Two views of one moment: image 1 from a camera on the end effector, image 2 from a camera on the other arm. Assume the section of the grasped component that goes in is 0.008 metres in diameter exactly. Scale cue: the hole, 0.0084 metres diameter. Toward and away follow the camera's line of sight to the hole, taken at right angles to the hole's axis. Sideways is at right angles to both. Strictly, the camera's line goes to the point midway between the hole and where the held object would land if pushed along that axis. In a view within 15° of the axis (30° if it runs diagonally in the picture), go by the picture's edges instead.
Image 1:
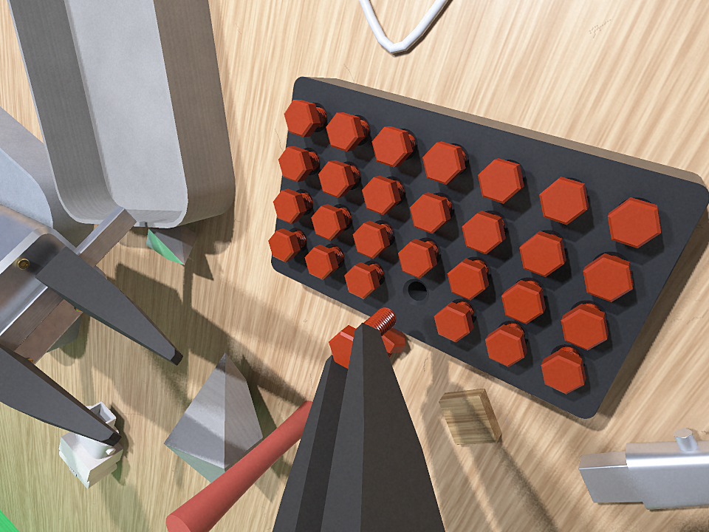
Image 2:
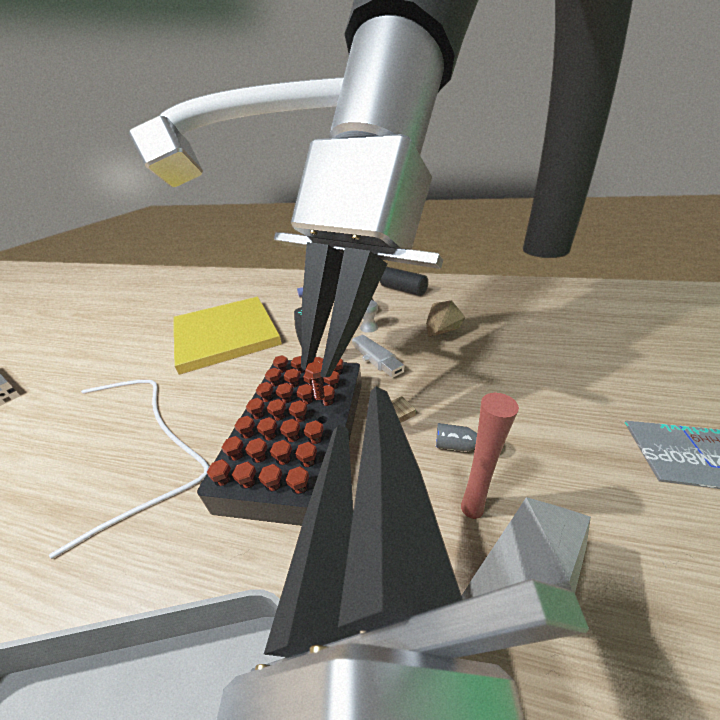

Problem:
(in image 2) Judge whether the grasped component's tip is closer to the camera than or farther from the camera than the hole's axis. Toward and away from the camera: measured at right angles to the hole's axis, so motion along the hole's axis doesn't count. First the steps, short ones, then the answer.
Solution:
Image 2: leading end at (319, 396), hole at (322, 418)
Image 1: leading end at (387, 317), hole at (415, 292)
Let g be the gap along the axis, d the offset away from image 2's camera, and s the offset to the right in image 2
s ≈ 1.2 mm
In image 2 it looks 16.3 mm out along the axis: 0.7 g + 0.71 d = 16.3
In image 1 it looks 13.8 mm out along the axis: 0.52 g - 0.67 d + 0.53 s = 13.8
Solving: g = 24.2 mm, d = -0.9 mm
Final answer: closer
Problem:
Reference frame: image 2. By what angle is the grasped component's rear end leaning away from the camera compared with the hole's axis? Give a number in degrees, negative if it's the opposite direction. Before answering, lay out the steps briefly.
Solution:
If it were straight, the grasped component would be seen about 48° from end-on
It's seen about 48° from end-on
Its rear end leans 48 - 48 = 0°
Final answer: 0
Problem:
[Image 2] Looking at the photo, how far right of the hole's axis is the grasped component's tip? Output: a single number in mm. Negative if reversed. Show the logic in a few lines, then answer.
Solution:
Leading end at (319, 396), hole at (322, 418)
Gap along the axis ≈ 24.2 mm
Pushed straight in, it lands at (323, 419)
Its miss has a component of 1.5 px right
Scale that way ≈ 1.26 px/mm
Offset = 1.5 / 1.26 = 1.2 mm
Final answer: 1.2
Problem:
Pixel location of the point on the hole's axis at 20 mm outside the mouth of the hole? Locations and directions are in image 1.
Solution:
(394, 310)
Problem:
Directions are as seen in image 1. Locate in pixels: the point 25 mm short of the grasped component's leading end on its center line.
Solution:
(351, 347)
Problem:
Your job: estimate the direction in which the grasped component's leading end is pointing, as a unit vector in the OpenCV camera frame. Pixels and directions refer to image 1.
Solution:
[0.51, -0.31, 0.80]
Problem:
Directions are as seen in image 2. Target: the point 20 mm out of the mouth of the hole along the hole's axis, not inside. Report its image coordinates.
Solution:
(318, 400)
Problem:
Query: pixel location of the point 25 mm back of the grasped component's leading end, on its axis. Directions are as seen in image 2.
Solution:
(315, 371)
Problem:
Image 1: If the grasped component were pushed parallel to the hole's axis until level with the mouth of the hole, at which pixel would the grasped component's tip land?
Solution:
(414, 295)
